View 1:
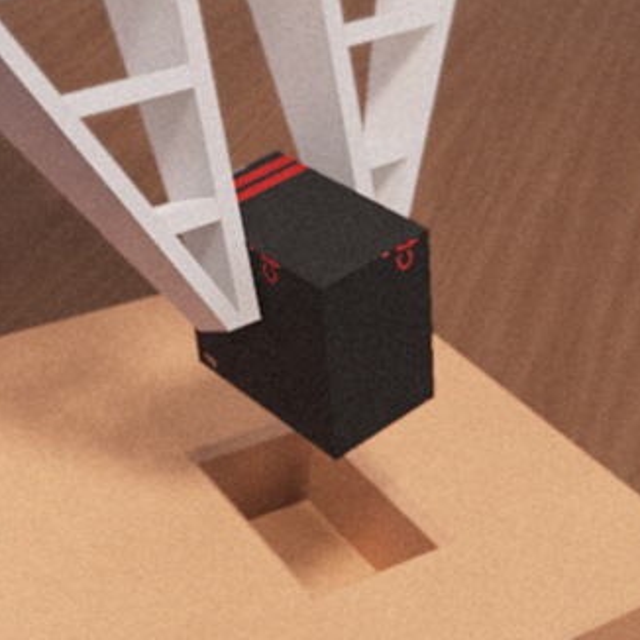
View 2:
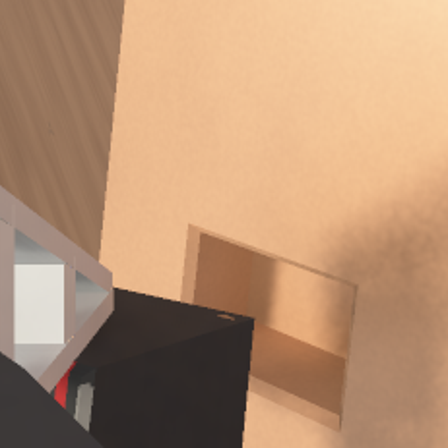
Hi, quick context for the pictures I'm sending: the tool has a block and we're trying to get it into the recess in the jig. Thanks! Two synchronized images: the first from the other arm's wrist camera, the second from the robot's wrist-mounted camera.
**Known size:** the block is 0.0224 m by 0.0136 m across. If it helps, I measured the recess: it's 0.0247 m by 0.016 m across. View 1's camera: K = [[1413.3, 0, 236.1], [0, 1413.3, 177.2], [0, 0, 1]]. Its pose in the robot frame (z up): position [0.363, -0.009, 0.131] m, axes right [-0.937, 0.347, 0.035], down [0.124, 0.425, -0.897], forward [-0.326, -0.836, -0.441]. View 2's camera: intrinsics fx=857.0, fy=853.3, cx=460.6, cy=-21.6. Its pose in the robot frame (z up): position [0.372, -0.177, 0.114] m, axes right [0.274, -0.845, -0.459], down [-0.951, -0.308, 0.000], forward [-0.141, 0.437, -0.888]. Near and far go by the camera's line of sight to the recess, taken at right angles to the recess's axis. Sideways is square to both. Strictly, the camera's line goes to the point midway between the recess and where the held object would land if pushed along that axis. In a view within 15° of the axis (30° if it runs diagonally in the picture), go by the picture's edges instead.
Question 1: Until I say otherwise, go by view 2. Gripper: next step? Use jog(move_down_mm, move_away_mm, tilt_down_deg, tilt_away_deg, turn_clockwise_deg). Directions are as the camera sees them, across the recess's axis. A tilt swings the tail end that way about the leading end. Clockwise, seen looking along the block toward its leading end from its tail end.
jog(0.6, 0.8, 7, 6, 8)

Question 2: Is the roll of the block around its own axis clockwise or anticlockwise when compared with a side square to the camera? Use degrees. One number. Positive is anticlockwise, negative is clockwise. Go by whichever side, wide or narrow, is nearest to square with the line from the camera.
-24.3
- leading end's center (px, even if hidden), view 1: (313, 383)
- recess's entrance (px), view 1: (314, 495)
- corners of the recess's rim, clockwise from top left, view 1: (197, 455), (313, 416), (440, 539), (315, 588)
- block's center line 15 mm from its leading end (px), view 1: (302, 266)
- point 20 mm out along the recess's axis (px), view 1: (325, 342)
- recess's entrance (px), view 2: (260, 322)
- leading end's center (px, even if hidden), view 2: (171, 363)
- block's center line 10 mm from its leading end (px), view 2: (97, 388)
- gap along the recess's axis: 15.0 mm
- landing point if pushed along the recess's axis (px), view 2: (262, 315)
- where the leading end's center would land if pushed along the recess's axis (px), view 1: (305, 497)

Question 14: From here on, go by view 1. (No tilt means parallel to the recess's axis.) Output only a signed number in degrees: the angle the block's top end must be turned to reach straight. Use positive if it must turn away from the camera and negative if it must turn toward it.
4.9

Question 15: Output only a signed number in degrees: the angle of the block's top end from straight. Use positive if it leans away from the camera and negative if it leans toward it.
-4.9
